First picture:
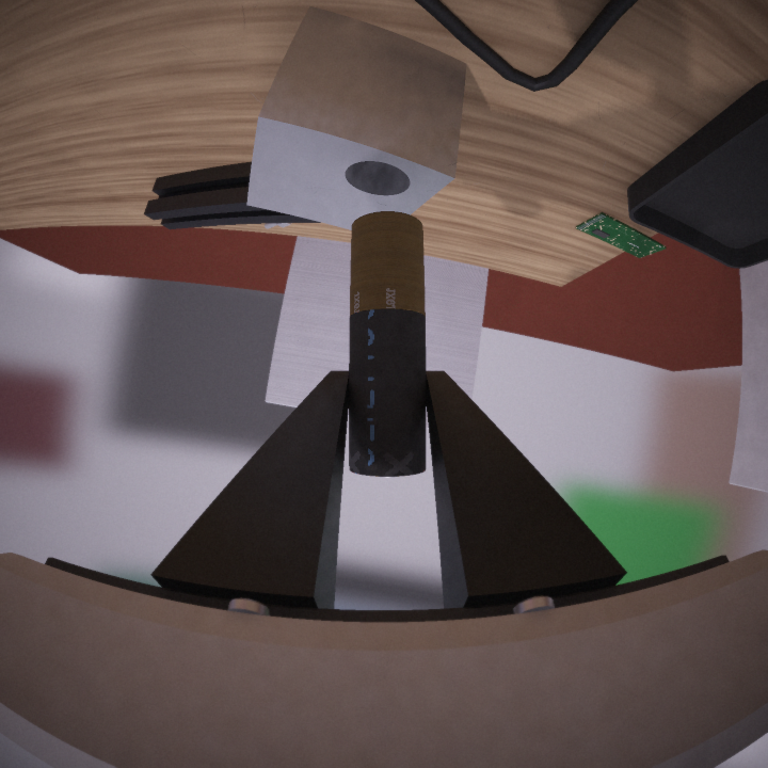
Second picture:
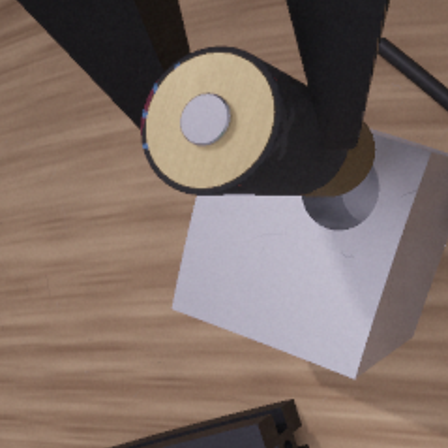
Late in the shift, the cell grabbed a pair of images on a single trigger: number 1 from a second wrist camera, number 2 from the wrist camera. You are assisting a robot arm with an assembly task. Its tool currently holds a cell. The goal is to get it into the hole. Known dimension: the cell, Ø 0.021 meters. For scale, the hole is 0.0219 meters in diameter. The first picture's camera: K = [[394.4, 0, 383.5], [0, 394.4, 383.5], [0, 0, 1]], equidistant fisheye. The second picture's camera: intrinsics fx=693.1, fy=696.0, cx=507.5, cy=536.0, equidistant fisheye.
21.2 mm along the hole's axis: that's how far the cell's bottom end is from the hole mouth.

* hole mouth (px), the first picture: (377, 179)
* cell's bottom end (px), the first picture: (387, 226)
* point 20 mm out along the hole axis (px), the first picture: (366, 231)
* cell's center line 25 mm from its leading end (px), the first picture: (387, 307)
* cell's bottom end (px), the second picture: (330, 152)
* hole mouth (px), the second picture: (339, 189)
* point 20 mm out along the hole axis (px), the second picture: (307, 190)
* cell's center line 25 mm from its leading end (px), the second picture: (299, 143)
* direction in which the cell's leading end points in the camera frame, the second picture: [-0.01, -0.45, 0.89]
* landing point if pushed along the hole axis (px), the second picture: (362, 156)
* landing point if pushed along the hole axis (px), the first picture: (397, 168)
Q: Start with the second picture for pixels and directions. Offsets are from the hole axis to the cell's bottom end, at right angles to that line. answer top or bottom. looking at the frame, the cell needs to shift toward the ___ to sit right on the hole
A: bottom
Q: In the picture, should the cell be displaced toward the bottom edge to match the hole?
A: Yes
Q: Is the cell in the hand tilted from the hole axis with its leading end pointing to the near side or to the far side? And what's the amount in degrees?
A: far side, 9°
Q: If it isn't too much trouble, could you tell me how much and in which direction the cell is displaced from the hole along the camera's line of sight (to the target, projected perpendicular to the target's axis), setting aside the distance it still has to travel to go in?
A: 5 mm toward the camera
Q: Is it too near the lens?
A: Yes
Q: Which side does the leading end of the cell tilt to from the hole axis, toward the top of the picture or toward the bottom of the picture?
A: down
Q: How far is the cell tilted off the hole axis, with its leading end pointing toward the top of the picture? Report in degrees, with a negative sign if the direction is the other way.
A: -2
